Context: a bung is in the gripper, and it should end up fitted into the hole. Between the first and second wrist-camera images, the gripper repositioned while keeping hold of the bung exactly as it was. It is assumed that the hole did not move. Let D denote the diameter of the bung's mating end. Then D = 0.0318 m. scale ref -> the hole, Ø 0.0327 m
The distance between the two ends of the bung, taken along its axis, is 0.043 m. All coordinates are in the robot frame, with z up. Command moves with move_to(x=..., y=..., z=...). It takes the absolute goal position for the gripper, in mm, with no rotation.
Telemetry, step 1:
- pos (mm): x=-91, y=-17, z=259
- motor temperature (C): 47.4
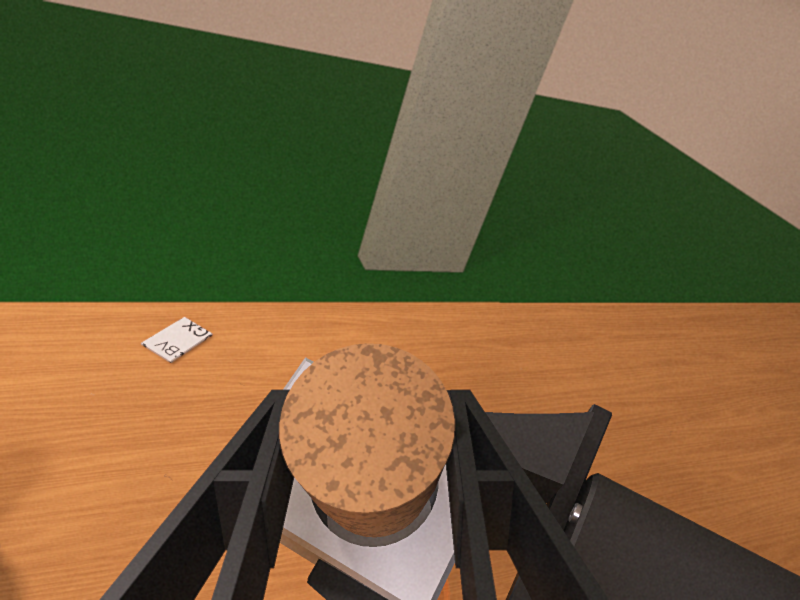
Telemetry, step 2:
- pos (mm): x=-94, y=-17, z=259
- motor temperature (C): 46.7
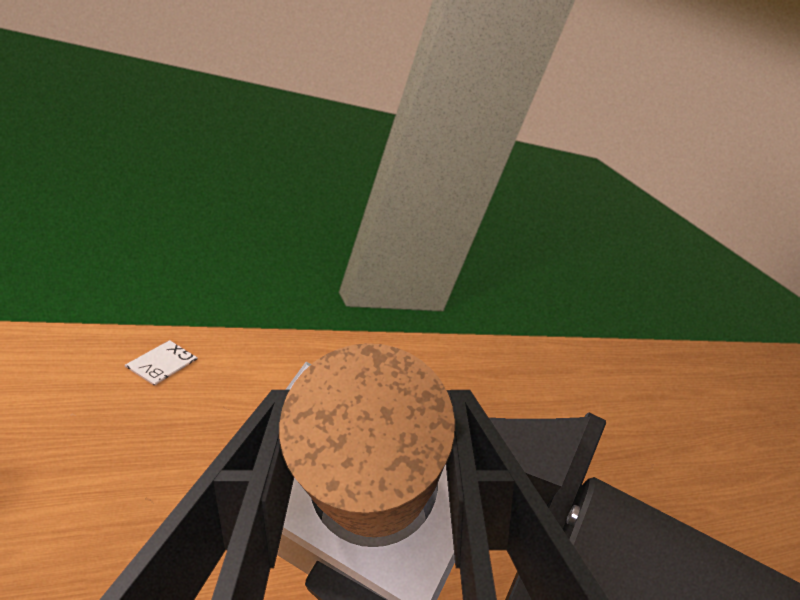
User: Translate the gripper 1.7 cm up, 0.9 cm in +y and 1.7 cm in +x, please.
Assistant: move_to(x=-77, y=-8, z=276)
